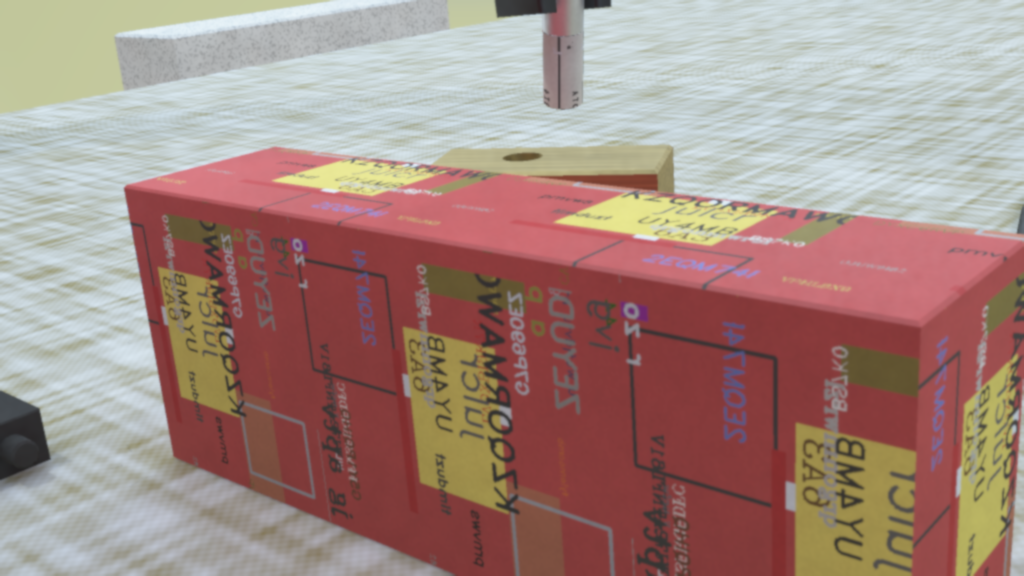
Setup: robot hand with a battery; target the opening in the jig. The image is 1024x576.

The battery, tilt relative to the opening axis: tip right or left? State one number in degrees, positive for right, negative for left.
-3

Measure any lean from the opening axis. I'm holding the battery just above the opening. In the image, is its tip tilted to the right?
No

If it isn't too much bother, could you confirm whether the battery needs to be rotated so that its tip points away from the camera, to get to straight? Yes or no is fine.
No

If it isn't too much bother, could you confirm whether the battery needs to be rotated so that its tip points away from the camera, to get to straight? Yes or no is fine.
No

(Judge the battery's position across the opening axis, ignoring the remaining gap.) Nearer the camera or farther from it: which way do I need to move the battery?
Farther from it.

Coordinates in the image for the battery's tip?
x=563, y=102

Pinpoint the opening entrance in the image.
x=522, y=156

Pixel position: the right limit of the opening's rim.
x=542, y=155

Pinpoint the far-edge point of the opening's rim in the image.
x=522, y=152

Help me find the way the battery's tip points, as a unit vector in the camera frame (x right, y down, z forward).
[0.02, 0.85, 0.53]

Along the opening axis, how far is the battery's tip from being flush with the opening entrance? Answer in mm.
15 mm

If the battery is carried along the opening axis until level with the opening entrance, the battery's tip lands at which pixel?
x=566, y=158

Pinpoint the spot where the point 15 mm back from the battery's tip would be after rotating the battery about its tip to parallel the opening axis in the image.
x=559, y=44
